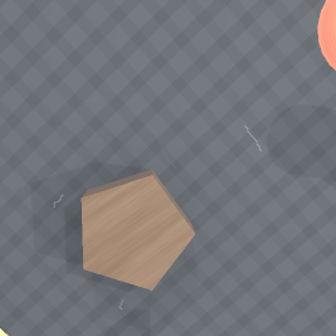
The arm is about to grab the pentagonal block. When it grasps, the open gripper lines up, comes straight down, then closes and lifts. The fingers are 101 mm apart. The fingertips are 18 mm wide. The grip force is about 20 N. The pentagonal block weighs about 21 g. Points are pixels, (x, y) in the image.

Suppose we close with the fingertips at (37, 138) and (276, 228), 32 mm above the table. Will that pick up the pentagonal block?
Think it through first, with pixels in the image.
Way in: clear.
Between the pads: nothing. They close 10 mm short of it.
Answer: No.
